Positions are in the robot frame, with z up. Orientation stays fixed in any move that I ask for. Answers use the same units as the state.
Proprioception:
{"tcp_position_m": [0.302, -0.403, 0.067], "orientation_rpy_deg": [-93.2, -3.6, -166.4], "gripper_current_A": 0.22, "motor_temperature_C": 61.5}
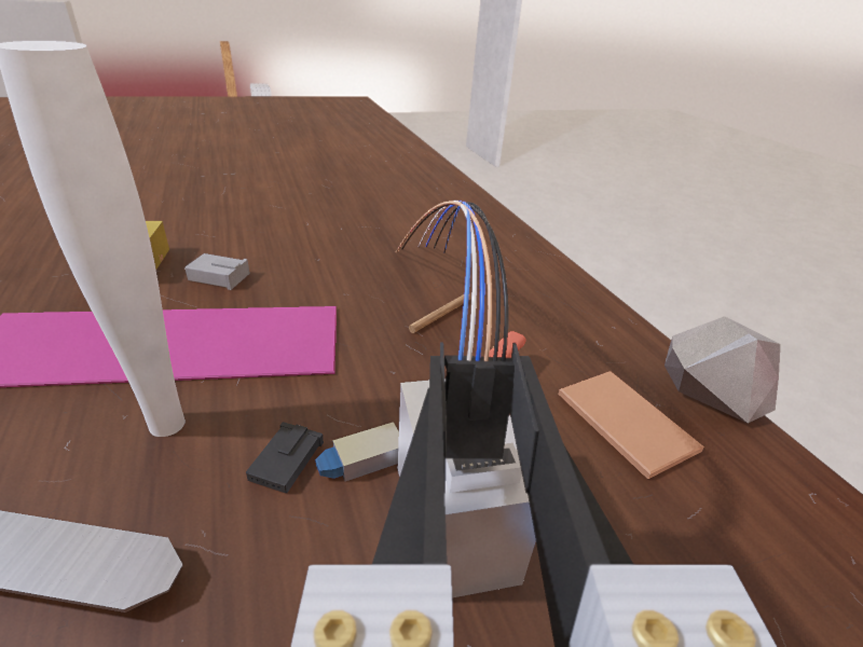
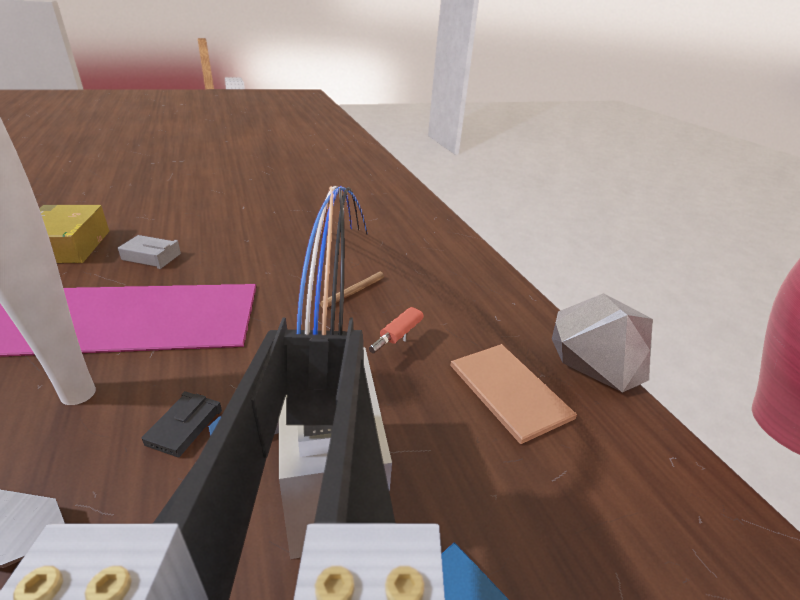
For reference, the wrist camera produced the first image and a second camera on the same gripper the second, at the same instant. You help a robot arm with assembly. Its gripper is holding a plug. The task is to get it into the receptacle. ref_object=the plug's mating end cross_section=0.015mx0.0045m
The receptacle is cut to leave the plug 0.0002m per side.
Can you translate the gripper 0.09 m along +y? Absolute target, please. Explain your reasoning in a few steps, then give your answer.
Now at [0.302, -0.403, 0.067]
Move by [0.000, 0.090, 0.000]
x: 0.302 + 0.000 = 0.302
y: -0.403 + 0.090 = -0.313
z: 0.067 + 0.000 = 0.067
Final answer: [0.302, -0.313, 0.067]
